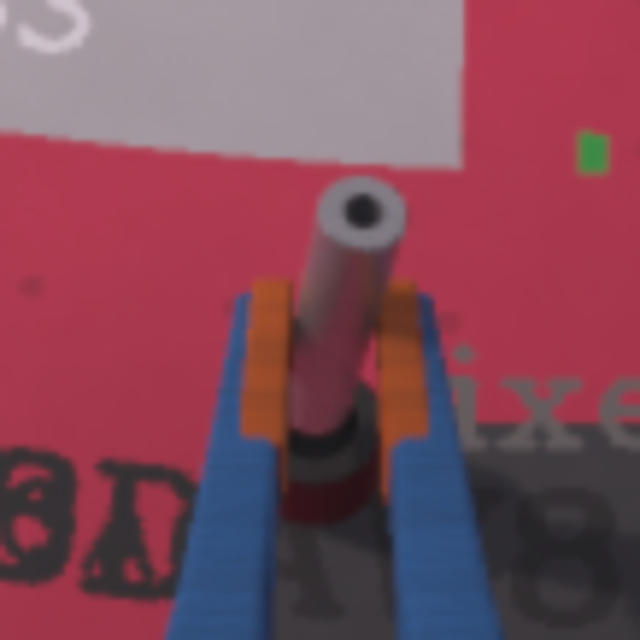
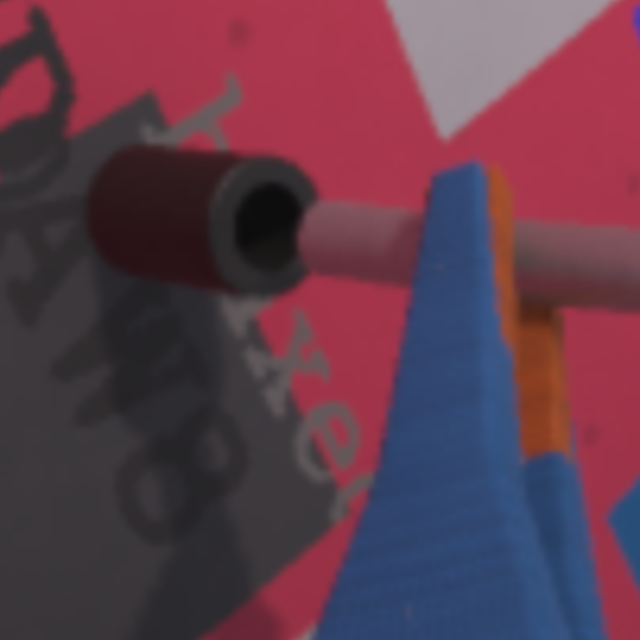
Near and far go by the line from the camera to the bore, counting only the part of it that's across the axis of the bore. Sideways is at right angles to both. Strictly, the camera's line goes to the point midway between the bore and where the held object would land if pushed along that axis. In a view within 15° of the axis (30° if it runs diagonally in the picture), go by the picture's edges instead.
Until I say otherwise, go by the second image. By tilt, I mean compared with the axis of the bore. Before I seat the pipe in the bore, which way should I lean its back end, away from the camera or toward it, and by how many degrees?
Toward the camera, by 8 degrees.
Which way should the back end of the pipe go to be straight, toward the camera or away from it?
Toward the camera, by 8°.
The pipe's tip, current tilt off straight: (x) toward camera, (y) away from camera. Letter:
x
